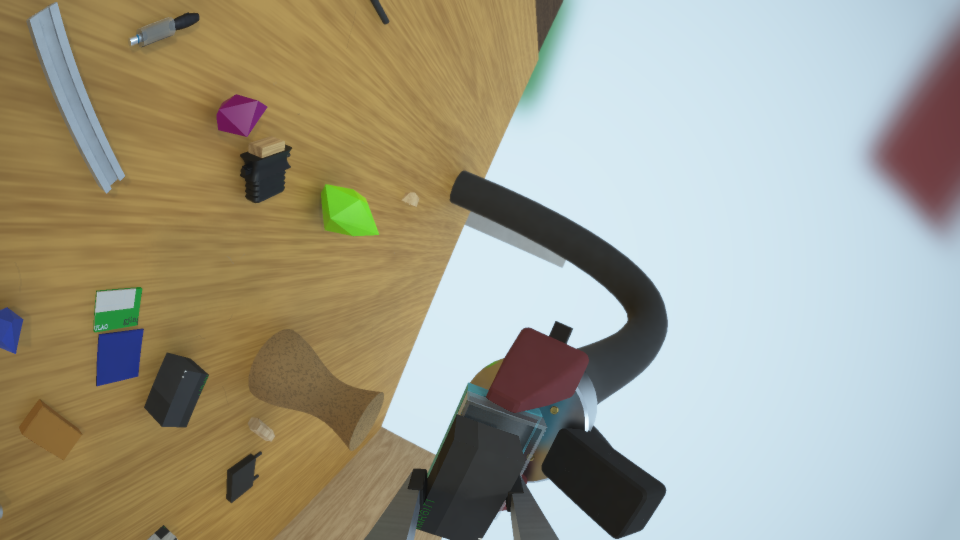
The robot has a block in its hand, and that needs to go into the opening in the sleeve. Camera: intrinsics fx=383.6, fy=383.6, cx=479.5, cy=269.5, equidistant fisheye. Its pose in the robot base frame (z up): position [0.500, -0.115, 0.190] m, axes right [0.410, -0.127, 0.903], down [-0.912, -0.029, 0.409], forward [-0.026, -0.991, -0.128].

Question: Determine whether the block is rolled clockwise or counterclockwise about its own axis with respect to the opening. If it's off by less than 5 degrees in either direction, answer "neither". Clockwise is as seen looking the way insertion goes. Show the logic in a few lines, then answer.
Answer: Across its leading end, its midline runs from x=436, y=457 to x=496, y=478
Matched to the opening, that would run from x=436, y=457 to x=496, y=478
So it's rolled about 0°
Answer: neither
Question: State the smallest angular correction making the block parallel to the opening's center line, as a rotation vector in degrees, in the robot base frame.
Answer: [0, 0, 0]
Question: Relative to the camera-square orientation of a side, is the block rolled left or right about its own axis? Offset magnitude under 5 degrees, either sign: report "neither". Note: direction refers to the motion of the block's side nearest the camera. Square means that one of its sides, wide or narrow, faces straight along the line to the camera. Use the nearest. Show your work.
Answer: Across its leading end, its midline runs from x=436, y=457 to x=496, y=478
Square to the camera, that would run from x=434, y=467 to x=499, y=469
So it's rolled about 20° right
Answer: right
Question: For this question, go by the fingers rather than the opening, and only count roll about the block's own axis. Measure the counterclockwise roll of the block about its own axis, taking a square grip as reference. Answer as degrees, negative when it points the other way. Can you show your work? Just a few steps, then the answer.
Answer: Across its leading end, its midline runs from x=436, y=457 to x=496, y=478
Square in the fingers, that would run from x=434, y=467 to x=499, y=469
So it's rolled about 20° clockwise
Answer: -20
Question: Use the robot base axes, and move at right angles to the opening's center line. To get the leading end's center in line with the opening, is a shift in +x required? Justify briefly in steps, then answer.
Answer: Move right ≈ 6.7 mm, along [0.41, -0.14, 0.90]
Move away from the camera ≈ 1.8 mm, along [-0.91, -0.06, 0.40]
x: 6.7 × 0.41 + 1.8 × -0.91 = 1.1 mm
Answer: yes
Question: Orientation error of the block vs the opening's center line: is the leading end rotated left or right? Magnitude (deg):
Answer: 0 degrees
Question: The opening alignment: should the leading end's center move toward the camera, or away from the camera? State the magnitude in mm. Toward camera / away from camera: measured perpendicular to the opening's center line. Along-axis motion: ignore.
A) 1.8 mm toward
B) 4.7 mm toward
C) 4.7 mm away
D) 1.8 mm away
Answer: D
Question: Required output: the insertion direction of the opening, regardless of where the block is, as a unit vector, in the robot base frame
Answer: [0.00, -0.99, -0.15]
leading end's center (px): x=467, y=468
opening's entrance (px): x=482, y=465
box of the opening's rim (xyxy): [427, 404, 542, 517]
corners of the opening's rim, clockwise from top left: x=469, y=404, x=542, y=429, x=494, y=517, x=427, y=496
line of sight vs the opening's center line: 31 degrees
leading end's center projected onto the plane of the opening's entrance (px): x=467, y=462
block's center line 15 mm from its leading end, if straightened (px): x=466, y=488
